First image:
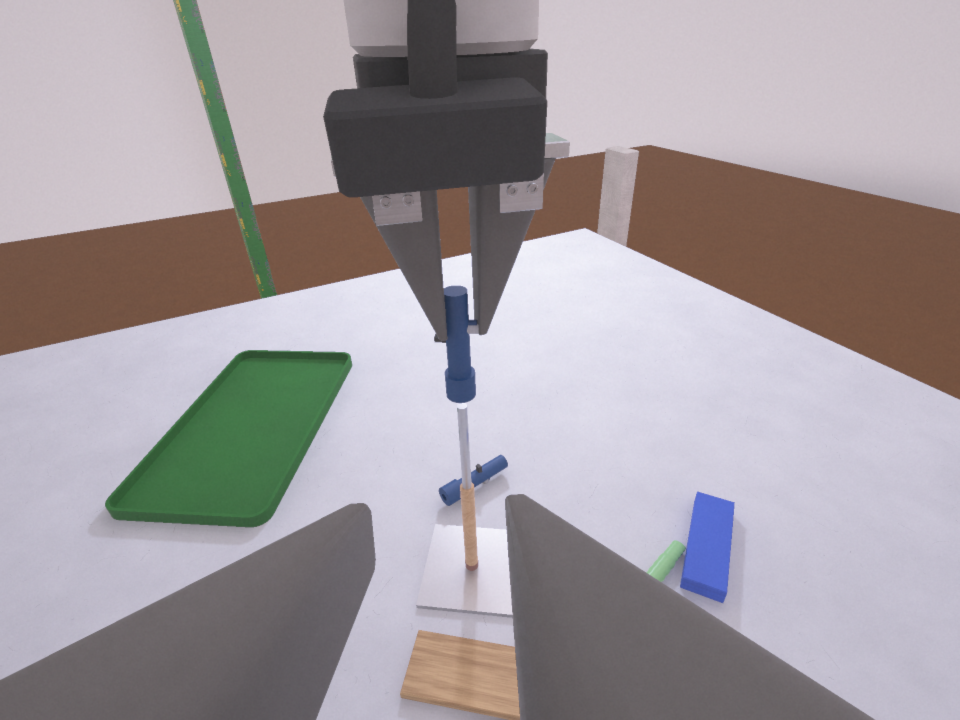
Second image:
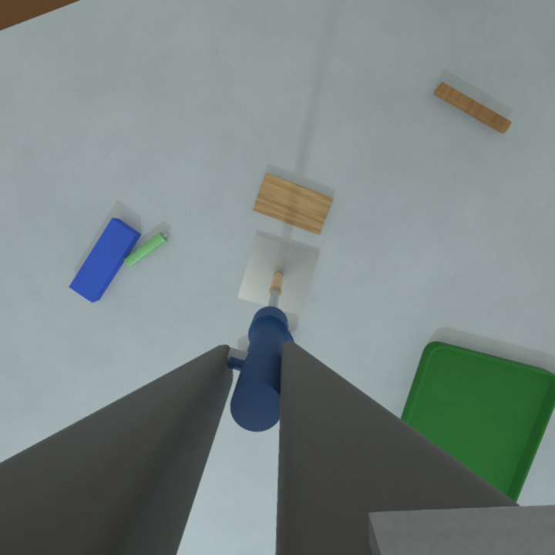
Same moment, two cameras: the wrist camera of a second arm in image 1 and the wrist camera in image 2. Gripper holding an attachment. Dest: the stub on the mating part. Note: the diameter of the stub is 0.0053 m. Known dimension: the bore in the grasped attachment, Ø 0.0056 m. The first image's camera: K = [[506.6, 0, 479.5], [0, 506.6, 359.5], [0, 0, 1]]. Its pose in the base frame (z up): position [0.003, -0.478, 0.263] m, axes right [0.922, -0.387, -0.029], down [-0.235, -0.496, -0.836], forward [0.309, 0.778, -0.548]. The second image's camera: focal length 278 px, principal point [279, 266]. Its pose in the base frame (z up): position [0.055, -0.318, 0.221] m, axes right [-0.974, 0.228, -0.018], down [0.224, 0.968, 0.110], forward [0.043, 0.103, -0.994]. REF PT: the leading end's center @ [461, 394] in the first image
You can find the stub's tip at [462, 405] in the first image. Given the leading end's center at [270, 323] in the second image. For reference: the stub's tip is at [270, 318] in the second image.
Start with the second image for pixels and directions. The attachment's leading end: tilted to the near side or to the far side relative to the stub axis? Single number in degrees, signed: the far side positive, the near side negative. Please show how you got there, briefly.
Leading end at [270, 323]
50 mm back along its center line: [259, 388]
If it were straight, that would be at [259, 388]
The difference has a component of 0.1 px to the near side
At about 3.91 px/mm, that's 0.1 / 3.91 = 0.0 mm
Its tail end leans asin(0.0 / 50) = 0° that way
Final answer: 0
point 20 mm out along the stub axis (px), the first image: [460, 373]
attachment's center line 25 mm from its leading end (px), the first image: [458, 352]
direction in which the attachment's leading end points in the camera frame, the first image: [0.03, 0.84, 0.55]
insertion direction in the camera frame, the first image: [0.03, 0.84, 0.55]
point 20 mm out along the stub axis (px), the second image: [268, 334]
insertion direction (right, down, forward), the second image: [0.02, -0.11, 0.99]
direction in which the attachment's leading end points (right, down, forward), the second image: [0.02, -0.11, 0.99]
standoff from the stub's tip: 7.3 mm
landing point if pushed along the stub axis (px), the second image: [270, 318]
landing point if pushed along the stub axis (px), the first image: [462, 405]
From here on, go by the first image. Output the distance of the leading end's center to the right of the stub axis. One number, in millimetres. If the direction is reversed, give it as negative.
0.0
